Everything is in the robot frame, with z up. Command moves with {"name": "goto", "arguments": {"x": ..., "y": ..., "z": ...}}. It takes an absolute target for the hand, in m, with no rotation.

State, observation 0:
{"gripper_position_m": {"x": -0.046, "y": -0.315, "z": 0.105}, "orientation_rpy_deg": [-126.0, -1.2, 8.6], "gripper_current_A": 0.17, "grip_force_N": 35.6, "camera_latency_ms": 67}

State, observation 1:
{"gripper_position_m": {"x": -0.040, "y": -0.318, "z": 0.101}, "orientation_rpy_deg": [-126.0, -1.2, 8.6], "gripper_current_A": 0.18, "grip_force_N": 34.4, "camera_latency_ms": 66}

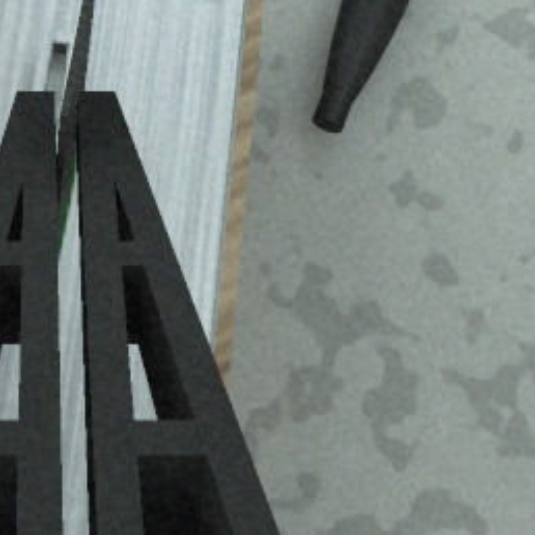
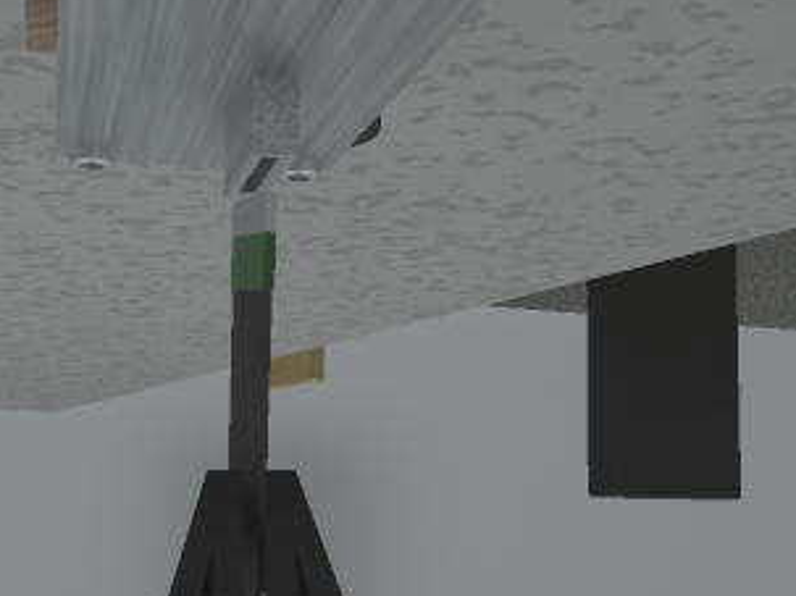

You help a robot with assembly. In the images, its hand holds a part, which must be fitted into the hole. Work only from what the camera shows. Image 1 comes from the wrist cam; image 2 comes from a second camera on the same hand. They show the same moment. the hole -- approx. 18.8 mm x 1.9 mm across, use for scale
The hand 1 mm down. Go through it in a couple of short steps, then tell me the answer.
Now at {"x": -0.040, "y": -0.318, "z": 0.101}
Move by {"x": 0.000, "y": 0.000, "z": -0.001}
x: -0.040 + 0.000 = -0.040
y: -0.318 + 0.000 = -0.318
z: 0.101 - 0.001 = 0.100
=> {"name": "goto", "arguments": {"x": -0.040, "y": -0.318, "z": 0.100}}

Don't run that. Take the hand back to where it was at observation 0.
{"name": "goto", "arguments": {"x": -0.046, "y": -0.315, "z": 0.105}}
